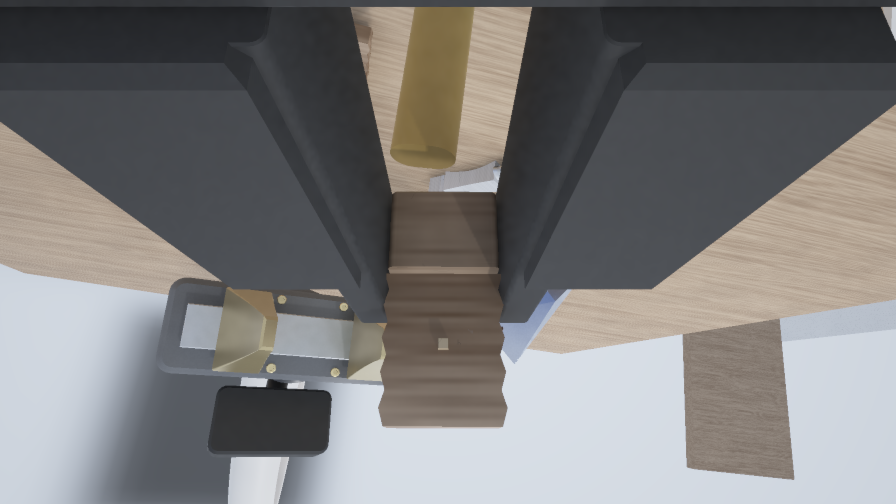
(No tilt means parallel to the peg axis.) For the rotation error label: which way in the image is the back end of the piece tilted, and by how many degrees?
Right, 6°

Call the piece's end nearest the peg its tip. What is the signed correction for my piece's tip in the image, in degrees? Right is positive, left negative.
6°

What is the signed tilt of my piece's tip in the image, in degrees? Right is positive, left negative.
-6°

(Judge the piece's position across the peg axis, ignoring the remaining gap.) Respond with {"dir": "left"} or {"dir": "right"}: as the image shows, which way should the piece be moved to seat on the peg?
{"dir": "left"}

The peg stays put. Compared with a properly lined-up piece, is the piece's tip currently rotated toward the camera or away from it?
The tip is rotated 5° away from the camera.
